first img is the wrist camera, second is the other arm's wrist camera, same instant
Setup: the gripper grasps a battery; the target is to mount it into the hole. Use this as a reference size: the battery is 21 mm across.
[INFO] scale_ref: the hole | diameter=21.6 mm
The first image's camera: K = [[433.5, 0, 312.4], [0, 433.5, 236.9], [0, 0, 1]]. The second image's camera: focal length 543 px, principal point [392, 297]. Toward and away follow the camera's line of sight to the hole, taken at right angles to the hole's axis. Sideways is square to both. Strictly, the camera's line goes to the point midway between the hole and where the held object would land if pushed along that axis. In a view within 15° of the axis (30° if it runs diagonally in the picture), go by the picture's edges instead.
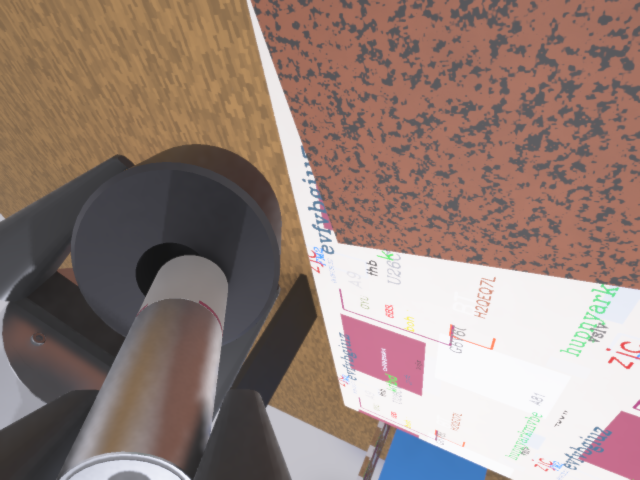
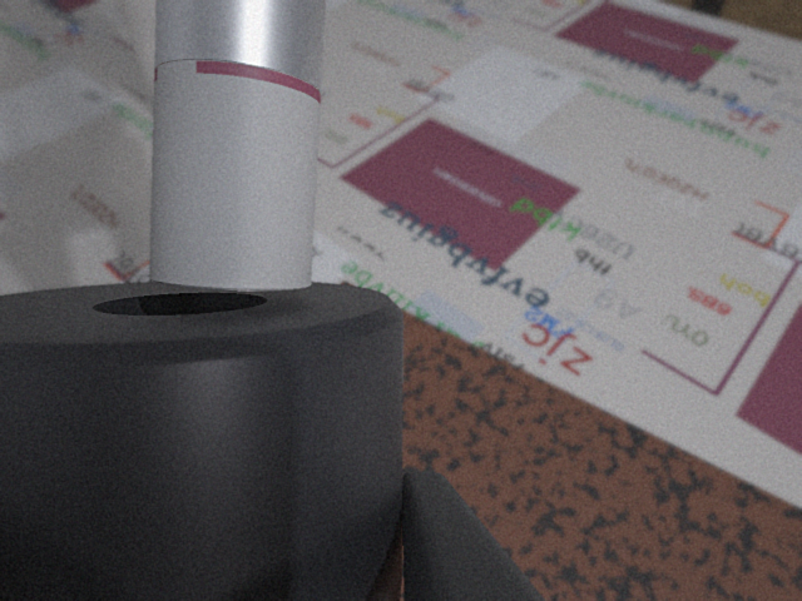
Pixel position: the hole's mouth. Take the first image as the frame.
[172, 276]
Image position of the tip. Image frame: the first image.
[191, 287]
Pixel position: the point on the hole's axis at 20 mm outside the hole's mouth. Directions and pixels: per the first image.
[153, 309]
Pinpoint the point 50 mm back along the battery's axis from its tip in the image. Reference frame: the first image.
[155, 410]
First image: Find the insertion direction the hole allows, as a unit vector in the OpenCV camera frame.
[-0.06, -0.33, 0.94]
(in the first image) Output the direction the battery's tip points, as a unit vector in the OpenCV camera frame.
[-0.13, -0.34, 0.93]
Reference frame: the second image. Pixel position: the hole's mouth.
[184, 302]
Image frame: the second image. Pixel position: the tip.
[233, 283]
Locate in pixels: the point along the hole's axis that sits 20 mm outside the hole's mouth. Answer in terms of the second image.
[177, 147]
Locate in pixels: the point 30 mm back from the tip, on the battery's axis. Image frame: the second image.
[242, 55]
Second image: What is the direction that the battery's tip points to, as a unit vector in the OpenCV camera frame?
[-0.07, 0.99, 0.10]
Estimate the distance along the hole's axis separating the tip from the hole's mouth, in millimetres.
2.3 mm
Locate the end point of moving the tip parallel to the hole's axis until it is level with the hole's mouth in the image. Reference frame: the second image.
[233, 300]
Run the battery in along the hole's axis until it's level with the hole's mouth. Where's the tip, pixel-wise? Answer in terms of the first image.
[193, 284]
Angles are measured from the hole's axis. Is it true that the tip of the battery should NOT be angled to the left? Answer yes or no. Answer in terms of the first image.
yes
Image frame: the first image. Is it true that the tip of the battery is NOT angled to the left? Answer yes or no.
no
